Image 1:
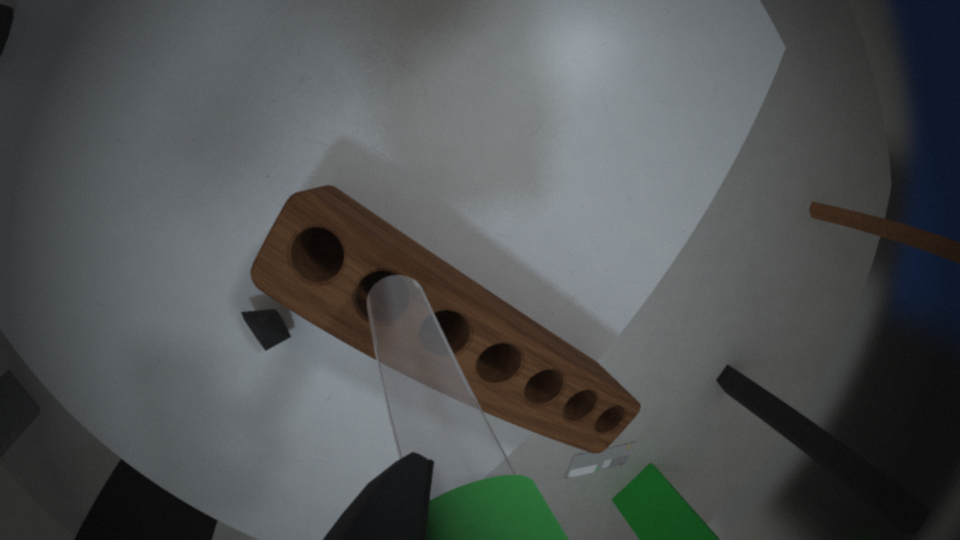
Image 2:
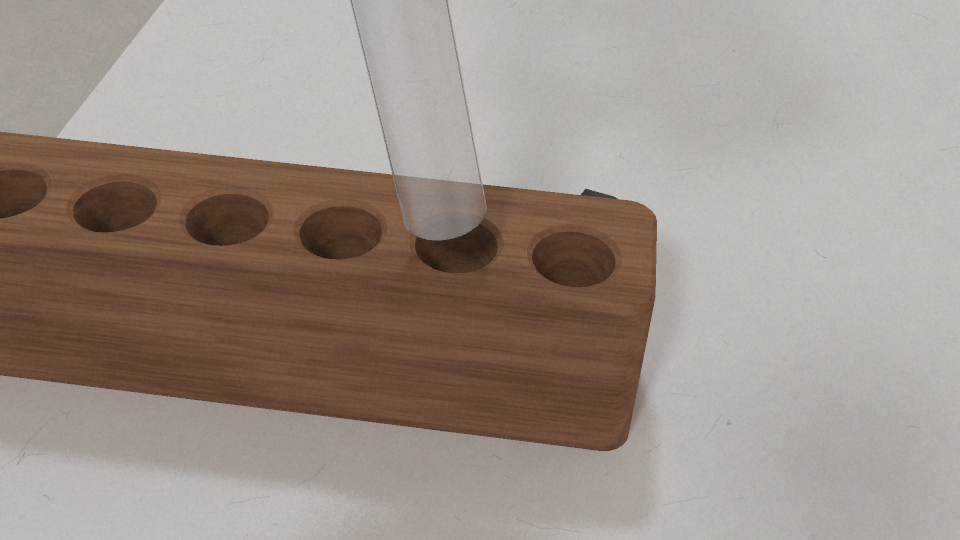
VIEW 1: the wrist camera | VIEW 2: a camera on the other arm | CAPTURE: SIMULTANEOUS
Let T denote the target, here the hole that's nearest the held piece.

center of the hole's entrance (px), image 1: [382, 298]
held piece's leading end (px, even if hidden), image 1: [395, 300]
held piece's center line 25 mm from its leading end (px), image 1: [410, 345]
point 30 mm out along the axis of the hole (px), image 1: [380, 335]
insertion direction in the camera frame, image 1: [-0.24, -0.27, 0.93]
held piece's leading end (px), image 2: [446, 217]
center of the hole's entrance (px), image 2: [456, 241]
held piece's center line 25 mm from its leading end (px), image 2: [426, 125]
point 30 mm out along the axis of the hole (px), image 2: [459, 141]
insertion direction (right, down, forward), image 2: [-0.03, 0.74, 0.67]
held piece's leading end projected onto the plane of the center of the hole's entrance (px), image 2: [445, 255]
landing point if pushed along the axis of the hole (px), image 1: [395, 288]

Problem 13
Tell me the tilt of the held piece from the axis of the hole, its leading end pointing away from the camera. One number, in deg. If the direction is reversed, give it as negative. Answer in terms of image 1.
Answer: -9

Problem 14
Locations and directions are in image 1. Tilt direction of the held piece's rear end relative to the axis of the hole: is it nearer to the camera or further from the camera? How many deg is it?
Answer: 9 deg further

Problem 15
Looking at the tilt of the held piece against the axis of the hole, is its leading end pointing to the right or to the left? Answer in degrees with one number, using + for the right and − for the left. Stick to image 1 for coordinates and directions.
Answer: -8

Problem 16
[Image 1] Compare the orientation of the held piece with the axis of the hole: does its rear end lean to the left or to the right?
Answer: right

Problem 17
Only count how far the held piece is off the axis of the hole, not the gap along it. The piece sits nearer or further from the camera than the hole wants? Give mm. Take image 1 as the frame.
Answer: Nearer, 3.9 mm.
